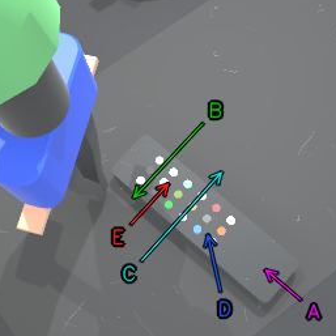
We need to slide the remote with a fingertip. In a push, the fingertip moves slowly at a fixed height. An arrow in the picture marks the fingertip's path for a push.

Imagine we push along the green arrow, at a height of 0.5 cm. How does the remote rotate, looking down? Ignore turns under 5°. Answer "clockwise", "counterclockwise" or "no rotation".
counterclockwise
